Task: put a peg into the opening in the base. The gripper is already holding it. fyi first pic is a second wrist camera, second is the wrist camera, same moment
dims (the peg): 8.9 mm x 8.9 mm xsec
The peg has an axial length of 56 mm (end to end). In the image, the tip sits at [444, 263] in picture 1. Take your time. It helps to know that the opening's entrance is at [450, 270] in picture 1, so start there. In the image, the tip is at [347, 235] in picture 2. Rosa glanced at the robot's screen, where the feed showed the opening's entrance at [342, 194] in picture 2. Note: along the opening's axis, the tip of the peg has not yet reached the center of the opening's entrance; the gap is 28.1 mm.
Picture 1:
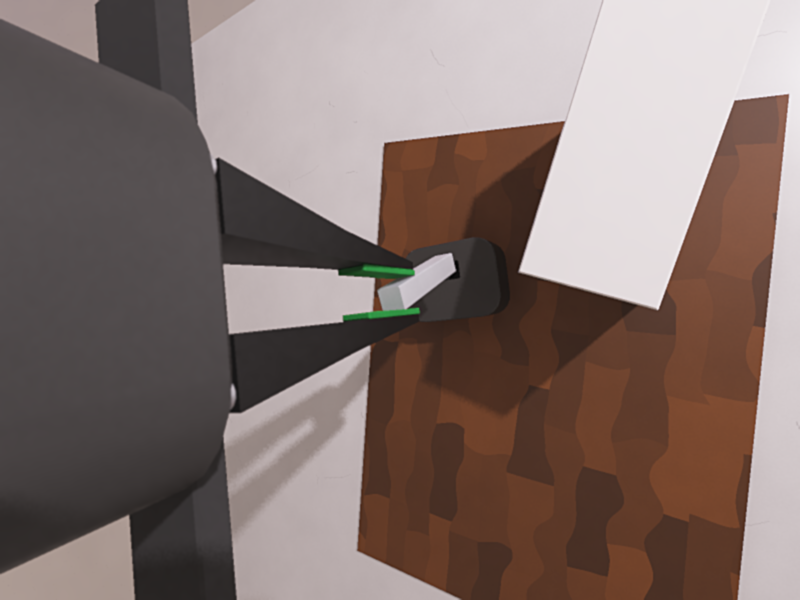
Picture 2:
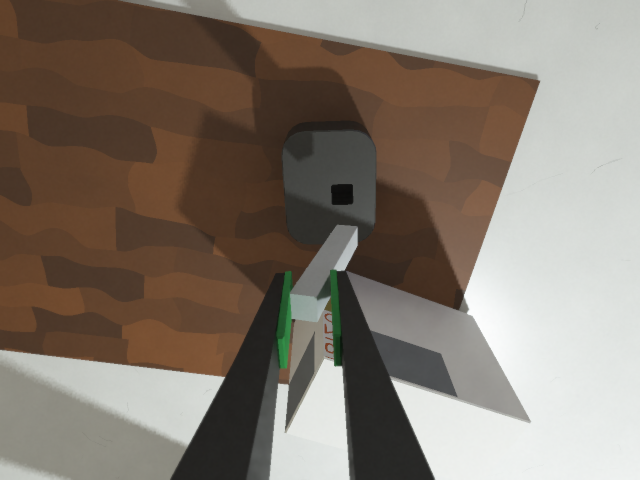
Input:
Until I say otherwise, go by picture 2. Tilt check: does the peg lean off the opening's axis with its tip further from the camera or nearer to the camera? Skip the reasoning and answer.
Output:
further
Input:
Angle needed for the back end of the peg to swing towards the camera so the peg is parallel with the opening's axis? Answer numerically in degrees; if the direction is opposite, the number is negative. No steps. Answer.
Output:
-3.1
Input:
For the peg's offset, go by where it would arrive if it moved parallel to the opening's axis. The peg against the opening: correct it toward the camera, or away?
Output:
toward the camera
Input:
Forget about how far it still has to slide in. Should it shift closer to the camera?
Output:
Yes
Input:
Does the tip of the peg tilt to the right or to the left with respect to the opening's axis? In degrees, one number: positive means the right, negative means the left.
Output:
16.7
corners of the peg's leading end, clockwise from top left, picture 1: [434, 256], [451, 253], [455, 271], [438, 274]
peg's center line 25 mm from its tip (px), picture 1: [424, 277]
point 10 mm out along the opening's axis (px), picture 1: [443, 269]
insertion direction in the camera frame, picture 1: [0.47, 0.00, 0.88]
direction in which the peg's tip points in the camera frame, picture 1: [0.43, -0.29, 0.85]
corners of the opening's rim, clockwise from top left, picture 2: [331, 184], [353, 183], [353, 204], [331, 205]
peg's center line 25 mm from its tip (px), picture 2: [330, 262]
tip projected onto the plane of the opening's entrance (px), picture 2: [343, 210]
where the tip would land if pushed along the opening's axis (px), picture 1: [464, 267]
